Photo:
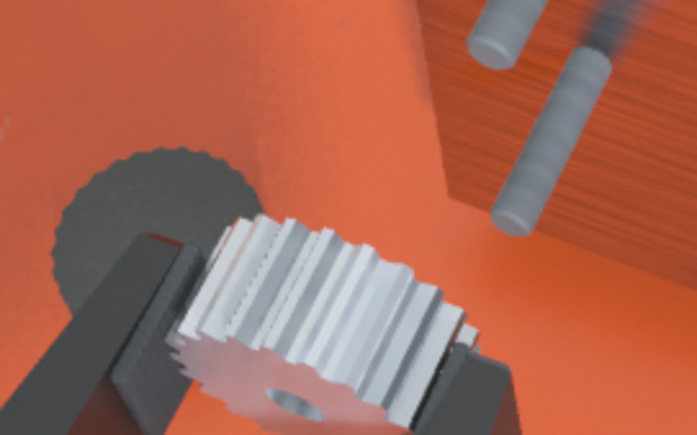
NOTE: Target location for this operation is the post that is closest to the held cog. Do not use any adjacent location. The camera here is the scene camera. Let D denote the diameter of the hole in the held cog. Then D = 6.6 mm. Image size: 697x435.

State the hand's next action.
Move the held cog 0.001 m right. Then guide it straight on.
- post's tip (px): (488, 56)
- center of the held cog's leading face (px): (353, 291)
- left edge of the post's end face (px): (469, 46)
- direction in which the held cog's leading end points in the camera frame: [0.35, -0.77, 0.53]
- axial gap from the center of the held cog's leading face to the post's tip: 0.032 m
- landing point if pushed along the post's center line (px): (481, 53)
